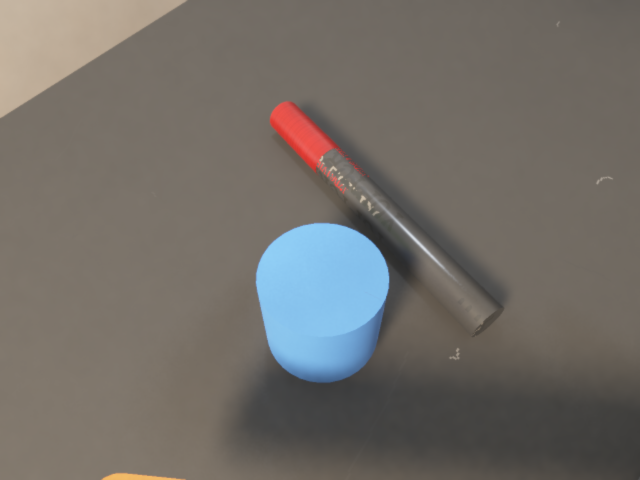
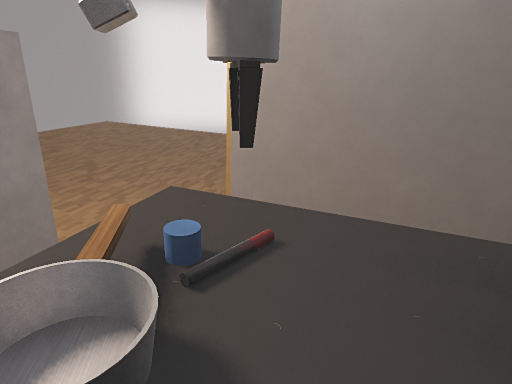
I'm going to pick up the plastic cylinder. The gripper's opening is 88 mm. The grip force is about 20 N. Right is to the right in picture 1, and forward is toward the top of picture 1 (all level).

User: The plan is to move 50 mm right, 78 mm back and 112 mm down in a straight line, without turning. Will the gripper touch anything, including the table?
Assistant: Yes
